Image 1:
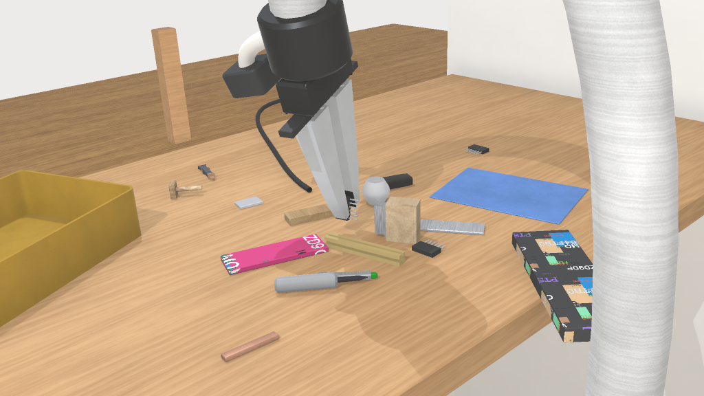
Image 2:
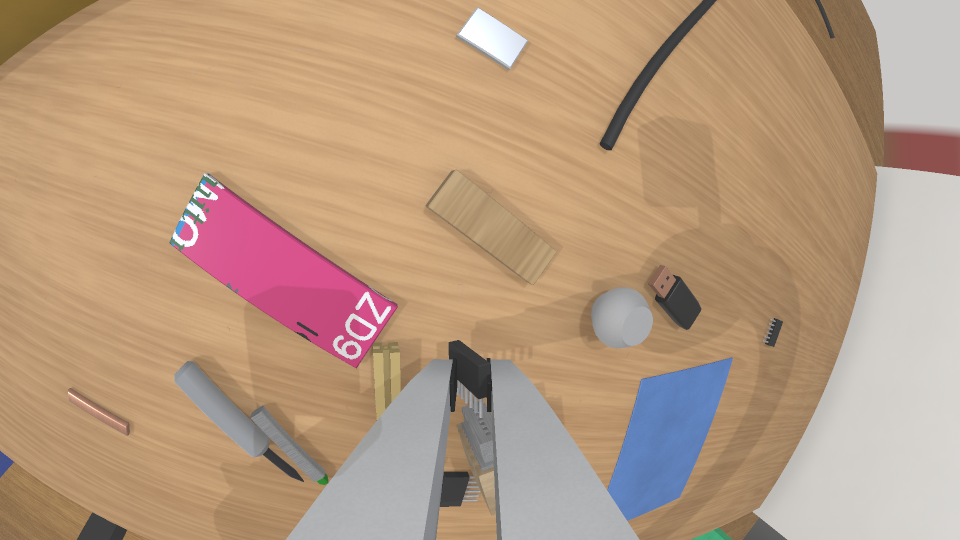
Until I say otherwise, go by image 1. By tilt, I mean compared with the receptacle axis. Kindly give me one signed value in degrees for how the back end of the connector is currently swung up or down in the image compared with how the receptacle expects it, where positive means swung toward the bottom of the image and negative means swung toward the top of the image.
-5°

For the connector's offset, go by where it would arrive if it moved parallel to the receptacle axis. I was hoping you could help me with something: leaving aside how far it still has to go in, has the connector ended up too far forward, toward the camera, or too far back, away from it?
forward

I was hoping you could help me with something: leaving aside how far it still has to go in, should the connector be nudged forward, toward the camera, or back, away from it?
back

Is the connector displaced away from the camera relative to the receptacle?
No

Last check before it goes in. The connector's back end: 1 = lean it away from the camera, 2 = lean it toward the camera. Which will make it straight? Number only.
2

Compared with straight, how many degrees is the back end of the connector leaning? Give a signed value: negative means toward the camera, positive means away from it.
+11°

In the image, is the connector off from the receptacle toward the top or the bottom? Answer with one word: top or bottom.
top
